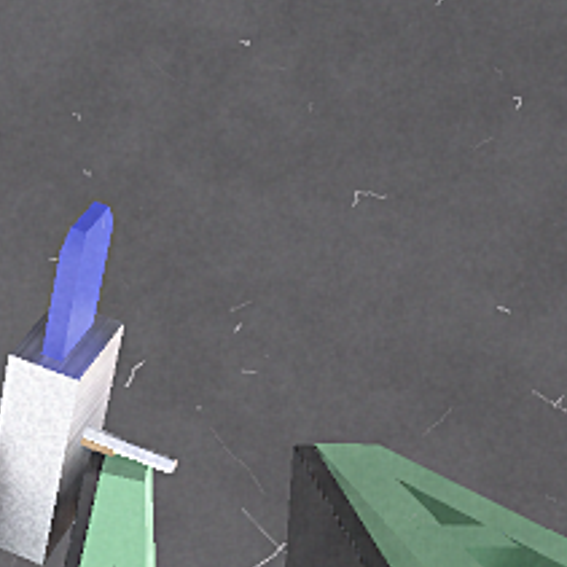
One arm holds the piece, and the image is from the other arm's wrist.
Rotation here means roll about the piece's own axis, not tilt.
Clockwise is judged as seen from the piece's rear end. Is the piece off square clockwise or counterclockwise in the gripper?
counterclockwise
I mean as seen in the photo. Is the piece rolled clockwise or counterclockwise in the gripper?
clockwise
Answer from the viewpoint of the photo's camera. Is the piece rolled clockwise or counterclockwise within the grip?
clockwise
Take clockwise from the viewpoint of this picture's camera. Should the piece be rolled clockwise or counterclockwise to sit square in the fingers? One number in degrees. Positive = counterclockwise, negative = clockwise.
14
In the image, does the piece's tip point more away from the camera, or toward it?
toward
